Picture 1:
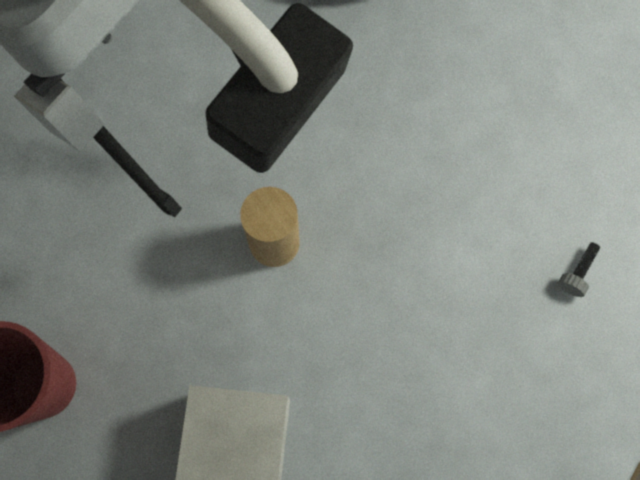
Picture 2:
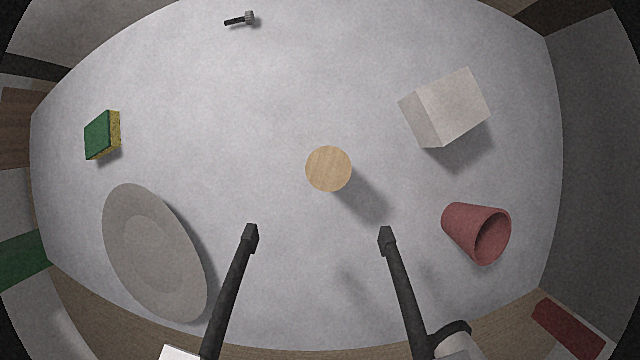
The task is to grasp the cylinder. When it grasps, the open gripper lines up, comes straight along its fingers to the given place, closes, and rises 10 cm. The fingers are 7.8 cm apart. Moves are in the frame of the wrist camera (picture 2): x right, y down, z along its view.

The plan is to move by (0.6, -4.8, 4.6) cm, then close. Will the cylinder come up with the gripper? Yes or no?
Yes

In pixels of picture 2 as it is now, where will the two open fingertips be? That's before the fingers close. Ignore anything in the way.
(279, 163) and (371, 165)
